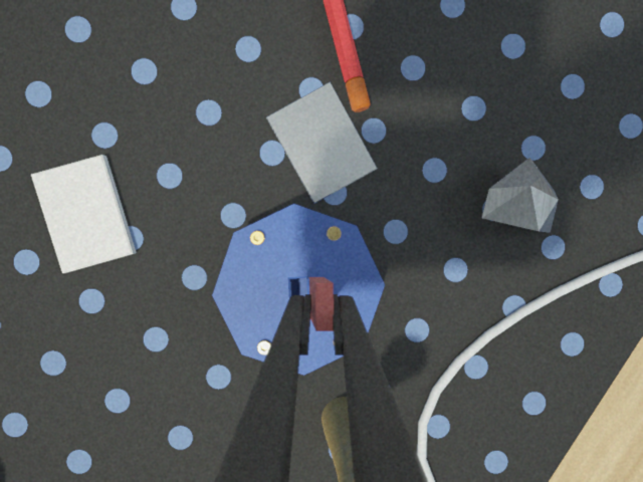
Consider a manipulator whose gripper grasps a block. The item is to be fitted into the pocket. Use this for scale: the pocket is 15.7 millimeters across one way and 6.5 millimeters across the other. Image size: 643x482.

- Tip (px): (316, 296)
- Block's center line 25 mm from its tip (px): (323, 305)
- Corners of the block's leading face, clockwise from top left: (309, 277), (323, 276), (323, 315), (309, 316)
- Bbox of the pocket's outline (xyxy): [289, 278, 308, 318]
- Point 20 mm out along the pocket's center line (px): (298, 309)
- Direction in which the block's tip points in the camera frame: [-0.10, 0.03, 0.99]
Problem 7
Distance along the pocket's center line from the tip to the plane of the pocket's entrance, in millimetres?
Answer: Unclear when looking along the axis: probably 1 to 18 mm. A look from the side would settle it.
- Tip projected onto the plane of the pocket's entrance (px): (315, 293)
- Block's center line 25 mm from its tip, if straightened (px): (317, 311)
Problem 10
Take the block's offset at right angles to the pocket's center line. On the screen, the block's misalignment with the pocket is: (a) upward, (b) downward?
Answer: (a) upward
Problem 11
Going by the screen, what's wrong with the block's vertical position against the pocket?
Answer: It's high
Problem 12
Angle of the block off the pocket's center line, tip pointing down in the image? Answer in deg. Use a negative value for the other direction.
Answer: 4
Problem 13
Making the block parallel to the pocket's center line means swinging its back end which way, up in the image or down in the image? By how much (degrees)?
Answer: Down, 4°
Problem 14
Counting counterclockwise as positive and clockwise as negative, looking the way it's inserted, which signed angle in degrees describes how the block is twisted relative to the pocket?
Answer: -3°
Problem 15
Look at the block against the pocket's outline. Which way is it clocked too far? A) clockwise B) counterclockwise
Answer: A
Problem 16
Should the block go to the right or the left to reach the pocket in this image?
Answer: The left
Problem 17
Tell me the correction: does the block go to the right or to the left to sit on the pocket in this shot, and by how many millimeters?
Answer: To the left, 6 millimeters
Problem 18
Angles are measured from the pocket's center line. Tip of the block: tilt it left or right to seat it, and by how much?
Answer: Right by 4°
